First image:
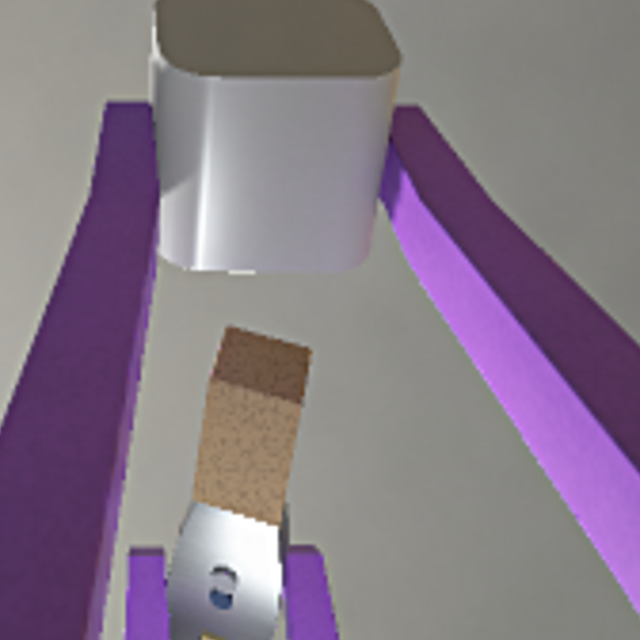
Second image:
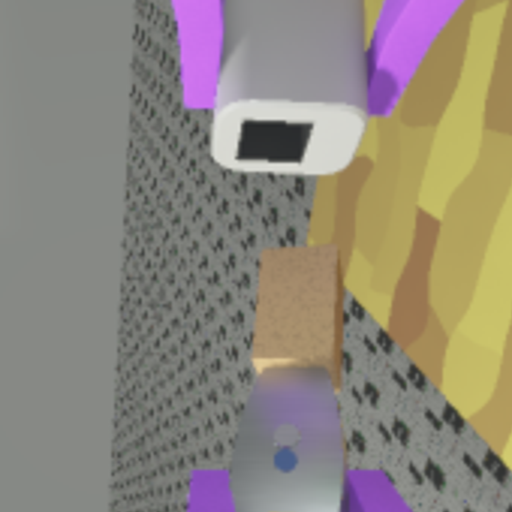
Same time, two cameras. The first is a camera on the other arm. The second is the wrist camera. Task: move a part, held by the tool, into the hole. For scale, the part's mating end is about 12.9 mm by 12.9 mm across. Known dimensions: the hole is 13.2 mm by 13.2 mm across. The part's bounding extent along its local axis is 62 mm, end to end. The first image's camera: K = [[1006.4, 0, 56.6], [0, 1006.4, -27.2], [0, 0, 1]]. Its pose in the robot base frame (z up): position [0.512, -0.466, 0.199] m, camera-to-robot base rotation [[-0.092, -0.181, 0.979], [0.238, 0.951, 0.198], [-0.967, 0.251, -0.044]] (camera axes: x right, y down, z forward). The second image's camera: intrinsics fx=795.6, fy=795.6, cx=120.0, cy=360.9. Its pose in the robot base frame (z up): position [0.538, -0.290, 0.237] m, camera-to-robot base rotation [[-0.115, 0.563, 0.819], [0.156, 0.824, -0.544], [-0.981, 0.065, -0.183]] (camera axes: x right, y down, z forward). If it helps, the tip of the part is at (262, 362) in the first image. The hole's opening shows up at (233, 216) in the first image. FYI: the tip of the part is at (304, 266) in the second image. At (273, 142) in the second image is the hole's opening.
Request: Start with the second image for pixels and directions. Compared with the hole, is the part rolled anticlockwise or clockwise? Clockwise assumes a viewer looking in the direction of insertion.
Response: Anticlockwise

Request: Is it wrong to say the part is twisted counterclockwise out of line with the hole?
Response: No
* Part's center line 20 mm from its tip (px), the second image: (298, 365)

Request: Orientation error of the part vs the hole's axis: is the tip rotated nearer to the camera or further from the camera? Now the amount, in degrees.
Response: 7° further

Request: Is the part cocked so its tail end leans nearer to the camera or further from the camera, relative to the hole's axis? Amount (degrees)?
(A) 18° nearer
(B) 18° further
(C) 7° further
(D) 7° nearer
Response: D
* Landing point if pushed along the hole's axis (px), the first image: (278, 218)
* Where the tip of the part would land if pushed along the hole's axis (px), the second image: (304, 142)
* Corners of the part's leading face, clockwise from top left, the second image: (263, 248), (335, 243), (342, 282), (275, 286)

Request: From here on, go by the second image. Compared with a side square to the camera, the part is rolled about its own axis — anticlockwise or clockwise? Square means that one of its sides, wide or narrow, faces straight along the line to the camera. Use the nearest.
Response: Anticlockwise

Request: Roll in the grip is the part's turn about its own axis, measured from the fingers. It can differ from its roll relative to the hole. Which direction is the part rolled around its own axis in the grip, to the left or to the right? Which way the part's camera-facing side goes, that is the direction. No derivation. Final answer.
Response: Left
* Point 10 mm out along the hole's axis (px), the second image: (272, 187)

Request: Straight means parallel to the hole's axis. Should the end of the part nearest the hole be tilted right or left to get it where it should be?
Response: left

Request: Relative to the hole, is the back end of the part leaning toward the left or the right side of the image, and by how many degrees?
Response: Toward the left side, 3 degrees
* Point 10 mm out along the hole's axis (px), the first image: (228, 274)

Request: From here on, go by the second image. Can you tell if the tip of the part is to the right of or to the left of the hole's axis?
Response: Right

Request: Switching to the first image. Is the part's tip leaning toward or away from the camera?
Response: It's leaning away from the camera.

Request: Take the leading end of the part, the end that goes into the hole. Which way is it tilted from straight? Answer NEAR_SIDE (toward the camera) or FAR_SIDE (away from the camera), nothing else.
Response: FAR_SIDE
